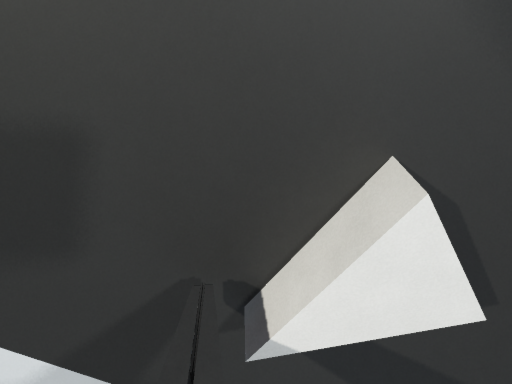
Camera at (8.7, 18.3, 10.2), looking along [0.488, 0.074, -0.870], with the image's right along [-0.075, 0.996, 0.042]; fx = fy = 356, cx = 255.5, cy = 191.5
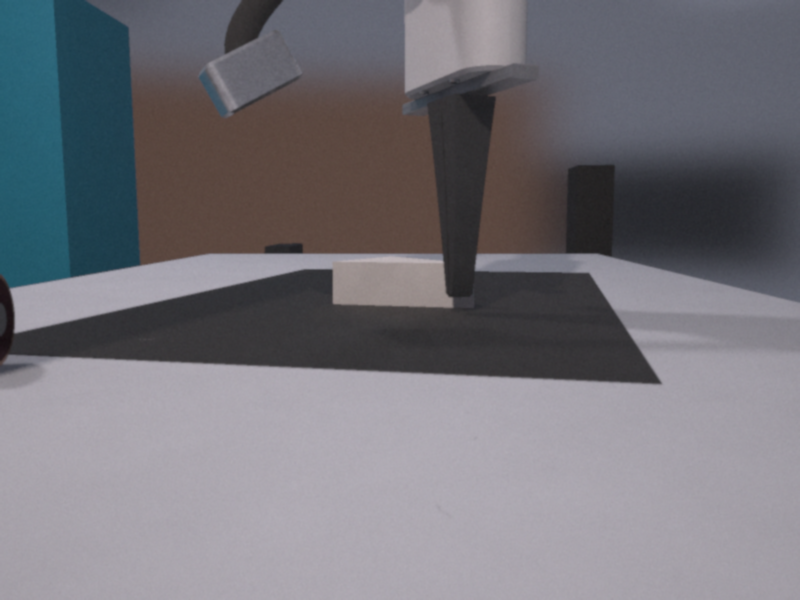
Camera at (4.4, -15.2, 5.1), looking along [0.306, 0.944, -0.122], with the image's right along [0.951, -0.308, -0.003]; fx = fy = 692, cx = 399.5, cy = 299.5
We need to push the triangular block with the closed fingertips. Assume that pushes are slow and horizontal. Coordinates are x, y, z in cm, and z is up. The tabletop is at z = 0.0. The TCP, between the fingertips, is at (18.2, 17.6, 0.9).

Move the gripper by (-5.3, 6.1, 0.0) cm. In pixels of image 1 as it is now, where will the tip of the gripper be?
(413, 169)

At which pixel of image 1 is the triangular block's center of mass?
(368, 273)

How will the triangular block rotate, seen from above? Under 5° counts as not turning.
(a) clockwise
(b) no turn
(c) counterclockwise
a

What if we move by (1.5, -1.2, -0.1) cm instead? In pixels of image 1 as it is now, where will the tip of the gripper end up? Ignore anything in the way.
(172, 322)

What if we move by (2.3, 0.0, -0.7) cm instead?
(205, 323)
